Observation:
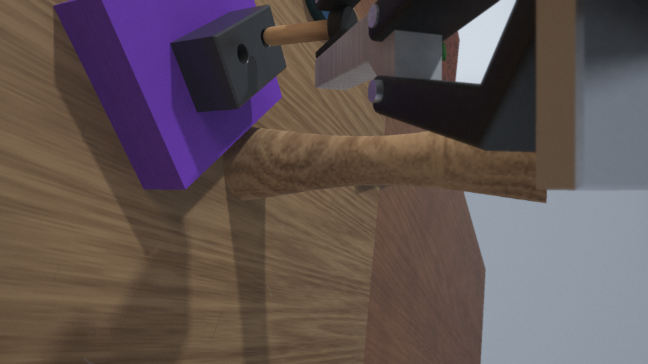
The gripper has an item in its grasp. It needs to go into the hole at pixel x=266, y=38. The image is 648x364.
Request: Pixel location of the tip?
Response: (264, 37)
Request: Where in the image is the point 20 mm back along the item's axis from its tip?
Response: (318, 30)
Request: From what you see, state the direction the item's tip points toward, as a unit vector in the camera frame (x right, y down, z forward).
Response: [-0.88, -0.04, 0.46]
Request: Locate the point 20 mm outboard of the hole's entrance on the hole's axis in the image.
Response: (317, 30)
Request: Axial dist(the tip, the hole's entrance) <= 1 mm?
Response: no
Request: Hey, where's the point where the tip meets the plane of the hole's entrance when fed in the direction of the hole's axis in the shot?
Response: (251, 39)
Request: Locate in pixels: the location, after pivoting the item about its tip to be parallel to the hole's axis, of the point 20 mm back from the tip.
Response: (320, 28)
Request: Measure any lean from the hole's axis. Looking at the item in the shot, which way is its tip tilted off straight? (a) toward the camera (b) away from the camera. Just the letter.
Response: b
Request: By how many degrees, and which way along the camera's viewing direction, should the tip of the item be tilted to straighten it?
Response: 4° toward the camera
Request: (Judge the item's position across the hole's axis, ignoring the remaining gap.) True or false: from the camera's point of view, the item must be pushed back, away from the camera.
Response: True
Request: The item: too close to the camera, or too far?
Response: Too close
